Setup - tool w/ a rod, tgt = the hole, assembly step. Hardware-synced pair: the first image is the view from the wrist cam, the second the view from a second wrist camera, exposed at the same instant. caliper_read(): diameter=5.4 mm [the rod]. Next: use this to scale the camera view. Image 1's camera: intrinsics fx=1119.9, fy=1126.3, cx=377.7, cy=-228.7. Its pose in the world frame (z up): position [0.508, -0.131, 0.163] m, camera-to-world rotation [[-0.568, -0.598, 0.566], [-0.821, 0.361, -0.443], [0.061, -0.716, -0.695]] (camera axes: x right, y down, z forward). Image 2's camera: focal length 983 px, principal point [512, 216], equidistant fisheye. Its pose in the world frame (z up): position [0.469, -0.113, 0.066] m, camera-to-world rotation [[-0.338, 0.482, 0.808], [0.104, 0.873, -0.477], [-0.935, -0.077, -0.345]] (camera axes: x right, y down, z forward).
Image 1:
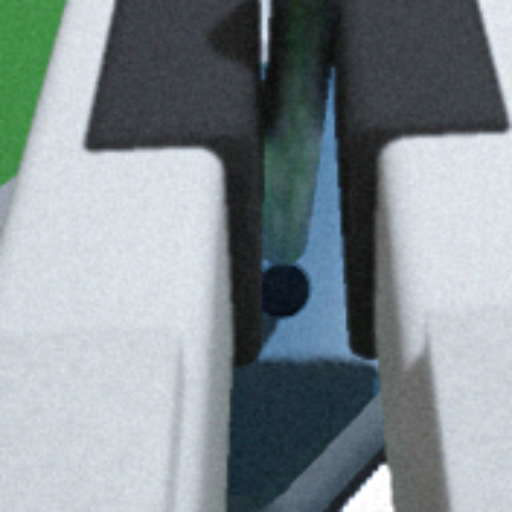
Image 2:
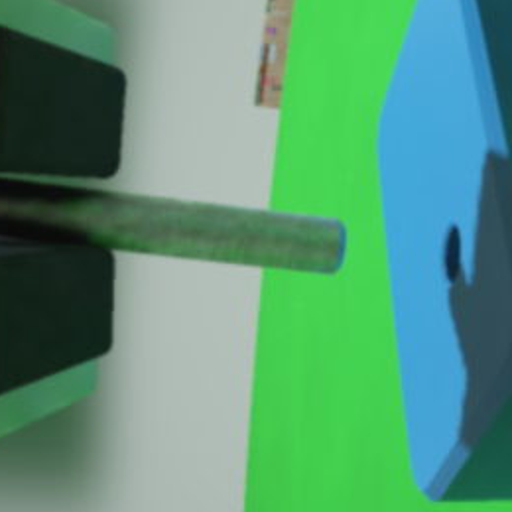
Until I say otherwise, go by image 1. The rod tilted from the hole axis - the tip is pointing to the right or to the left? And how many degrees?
2° left

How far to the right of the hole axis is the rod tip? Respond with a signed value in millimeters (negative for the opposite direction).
0

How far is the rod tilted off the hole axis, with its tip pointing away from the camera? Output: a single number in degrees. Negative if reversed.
0
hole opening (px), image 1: [282, 289]
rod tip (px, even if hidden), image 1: [281, 240]
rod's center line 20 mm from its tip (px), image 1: [291, 146]
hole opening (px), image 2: [450, 254]
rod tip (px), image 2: [341, 247]
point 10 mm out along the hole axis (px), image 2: [349, 247]
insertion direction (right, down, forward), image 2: [0.94, 0.08, 0.35]
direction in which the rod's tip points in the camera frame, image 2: [0.93, 0.12, 0.35]
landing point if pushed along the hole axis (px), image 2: [448, 254]
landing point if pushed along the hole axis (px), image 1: [281, 283]

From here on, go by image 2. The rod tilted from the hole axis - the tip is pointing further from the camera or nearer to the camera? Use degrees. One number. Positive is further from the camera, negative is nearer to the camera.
1

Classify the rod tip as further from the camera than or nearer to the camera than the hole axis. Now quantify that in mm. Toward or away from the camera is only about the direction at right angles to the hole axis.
1 mm further

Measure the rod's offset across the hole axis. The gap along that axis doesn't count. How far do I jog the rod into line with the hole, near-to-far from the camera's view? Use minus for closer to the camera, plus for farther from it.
-1 mm
